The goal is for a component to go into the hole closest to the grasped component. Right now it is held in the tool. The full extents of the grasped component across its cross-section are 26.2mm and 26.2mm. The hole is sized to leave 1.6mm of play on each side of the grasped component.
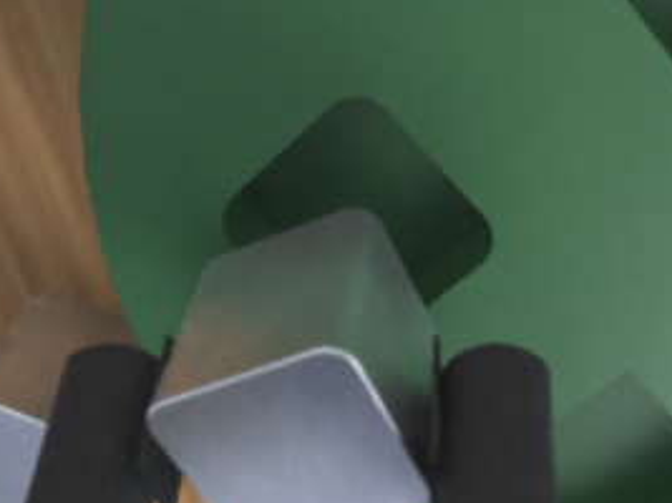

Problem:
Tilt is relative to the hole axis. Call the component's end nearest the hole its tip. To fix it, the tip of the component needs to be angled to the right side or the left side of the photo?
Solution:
It needs to be angled to the right side.
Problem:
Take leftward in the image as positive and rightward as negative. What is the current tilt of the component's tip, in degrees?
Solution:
2°
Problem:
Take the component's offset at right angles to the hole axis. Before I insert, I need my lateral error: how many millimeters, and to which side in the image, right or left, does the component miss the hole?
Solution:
1.4 mm, left
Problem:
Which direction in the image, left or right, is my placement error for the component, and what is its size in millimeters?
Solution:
Left, 1.4 mm
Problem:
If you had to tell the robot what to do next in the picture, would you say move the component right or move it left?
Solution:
I'd say move it right.
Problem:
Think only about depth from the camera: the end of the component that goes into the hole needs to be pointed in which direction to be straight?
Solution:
Away from the camera
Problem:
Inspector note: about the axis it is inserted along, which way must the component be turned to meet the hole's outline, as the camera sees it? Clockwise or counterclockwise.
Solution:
counterclockwise
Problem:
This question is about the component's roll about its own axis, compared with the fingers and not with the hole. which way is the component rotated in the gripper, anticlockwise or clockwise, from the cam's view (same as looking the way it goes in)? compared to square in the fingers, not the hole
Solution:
anticlockwise
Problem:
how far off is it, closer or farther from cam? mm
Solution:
farther, 10.8 mm
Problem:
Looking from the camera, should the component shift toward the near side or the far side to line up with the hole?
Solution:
Near side
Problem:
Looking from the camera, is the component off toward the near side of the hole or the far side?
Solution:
Far side
